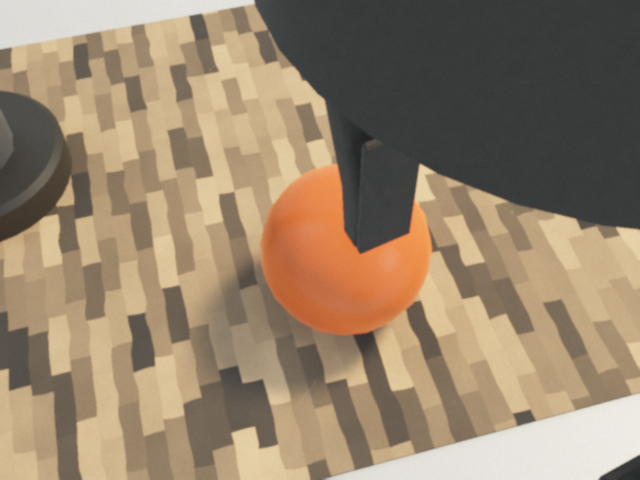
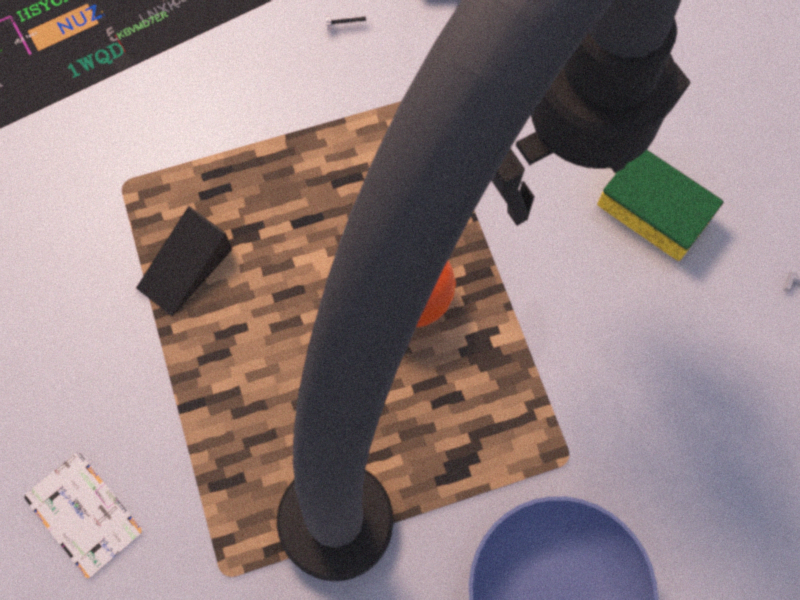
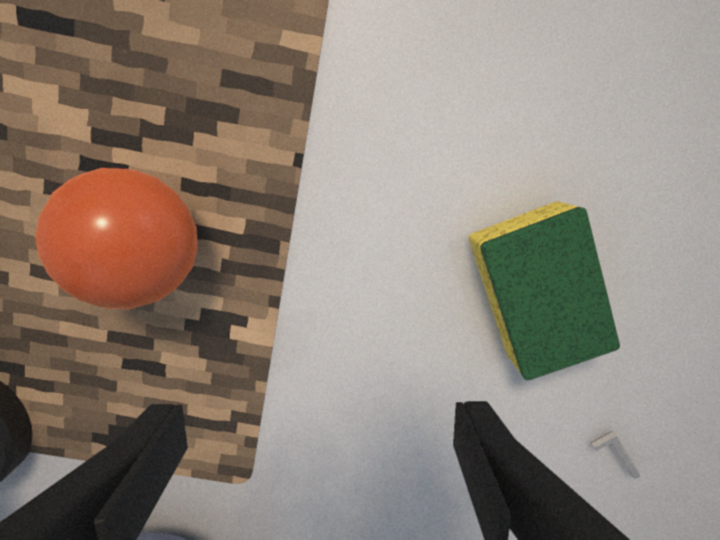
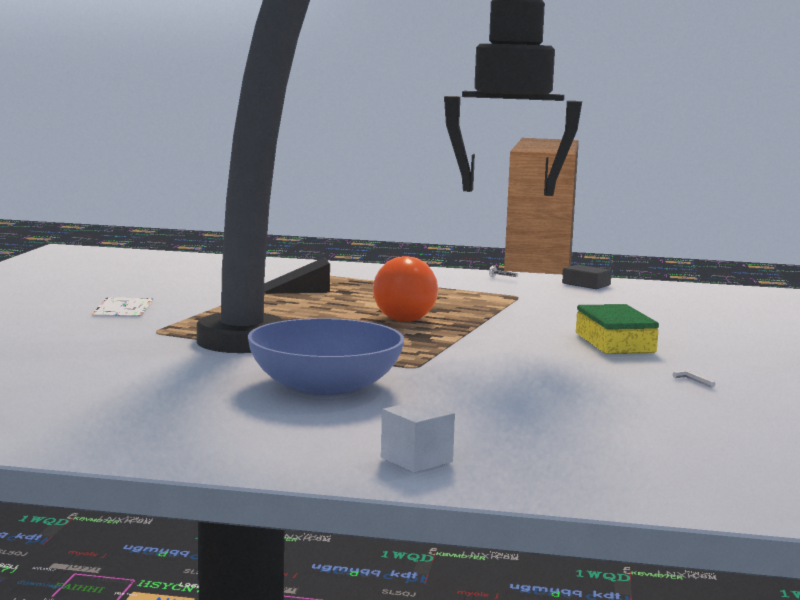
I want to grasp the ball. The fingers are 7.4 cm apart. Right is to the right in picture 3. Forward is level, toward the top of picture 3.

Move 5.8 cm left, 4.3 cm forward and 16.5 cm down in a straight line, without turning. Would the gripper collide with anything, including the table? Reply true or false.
true
